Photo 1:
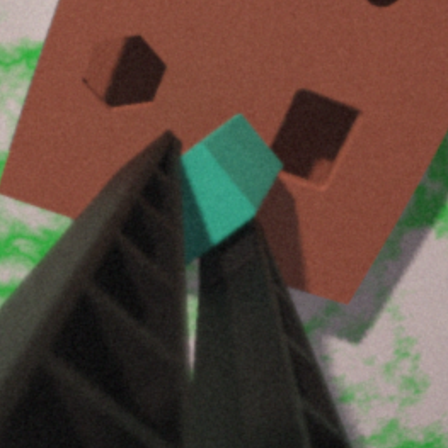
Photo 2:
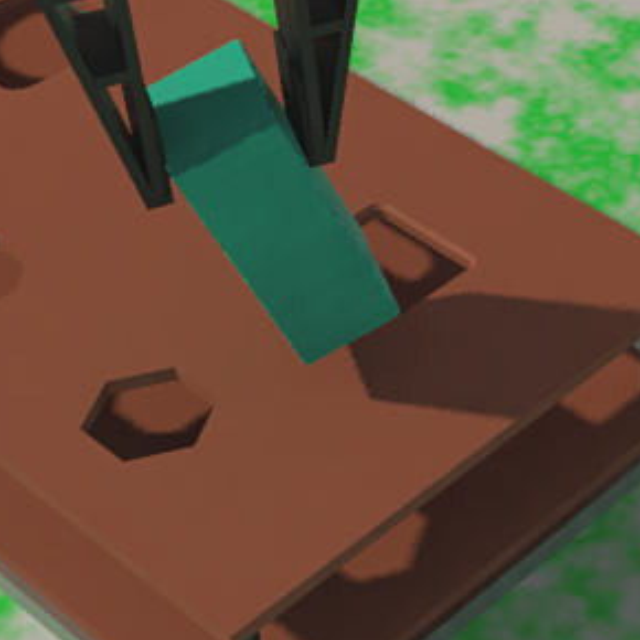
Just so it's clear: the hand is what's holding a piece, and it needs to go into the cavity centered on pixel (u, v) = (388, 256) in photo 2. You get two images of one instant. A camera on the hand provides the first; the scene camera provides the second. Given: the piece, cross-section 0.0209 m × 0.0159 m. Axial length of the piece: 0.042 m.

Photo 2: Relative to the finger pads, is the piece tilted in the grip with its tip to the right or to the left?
Right
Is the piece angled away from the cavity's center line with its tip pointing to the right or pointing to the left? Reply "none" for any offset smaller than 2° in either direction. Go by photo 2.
Right
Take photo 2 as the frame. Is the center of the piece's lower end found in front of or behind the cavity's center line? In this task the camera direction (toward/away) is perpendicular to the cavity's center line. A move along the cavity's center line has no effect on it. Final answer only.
In front
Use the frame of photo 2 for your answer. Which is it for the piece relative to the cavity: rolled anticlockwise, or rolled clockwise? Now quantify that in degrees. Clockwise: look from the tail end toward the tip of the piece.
Clockwise, 27°
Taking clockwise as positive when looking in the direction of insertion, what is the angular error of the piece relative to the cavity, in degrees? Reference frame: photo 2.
27°
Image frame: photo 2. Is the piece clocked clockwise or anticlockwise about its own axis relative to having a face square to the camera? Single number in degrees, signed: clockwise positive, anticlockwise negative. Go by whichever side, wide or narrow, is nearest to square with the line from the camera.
+7
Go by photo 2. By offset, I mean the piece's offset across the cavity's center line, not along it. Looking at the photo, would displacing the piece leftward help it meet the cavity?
No
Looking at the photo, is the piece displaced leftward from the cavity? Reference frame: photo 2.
Yes
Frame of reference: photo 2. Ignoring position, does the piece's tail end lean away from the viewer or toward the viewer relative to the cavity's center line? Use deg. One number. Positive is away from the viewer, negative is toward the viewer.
-6
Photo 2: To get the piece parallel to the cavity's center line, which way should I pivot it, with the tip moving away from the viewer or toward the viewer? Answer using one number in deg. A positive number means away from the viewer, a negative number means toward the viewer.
-6
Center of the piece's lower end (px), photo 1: [227, 166]
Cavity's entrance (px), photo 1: [312, 141]
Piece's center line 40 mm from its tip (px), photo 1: [186, 209]
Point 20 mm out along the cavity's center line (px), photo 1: [328, 179]
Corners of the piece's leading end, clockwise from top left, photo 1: [171, 167], [240, 111], [284, 166], [214, 220]
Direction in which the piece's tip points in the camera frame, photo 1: [0.24, -0.15, 0.96]
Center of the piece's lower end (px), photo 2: [334, 296]
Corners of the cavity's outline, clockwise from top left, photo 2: [301, 252], [379, 203], [474, 260], [397, 313]
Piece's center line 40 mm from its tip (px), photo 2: [213, 118]
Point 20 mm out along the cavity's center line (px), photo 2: [380, 157]
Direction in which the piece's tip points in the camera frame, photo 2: [0.31, 0.65, 0.70]
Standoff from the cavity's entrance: 9.6 mm
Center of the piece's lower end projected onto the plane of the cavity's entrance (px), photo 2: [339, 344]
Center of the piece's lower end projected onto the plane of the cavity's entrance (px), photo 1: [224, 149]
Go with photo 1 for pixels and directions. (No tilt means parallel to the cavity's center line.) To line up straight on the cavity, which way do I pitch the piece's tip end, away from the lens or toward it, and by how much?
Toward the lens, 19°
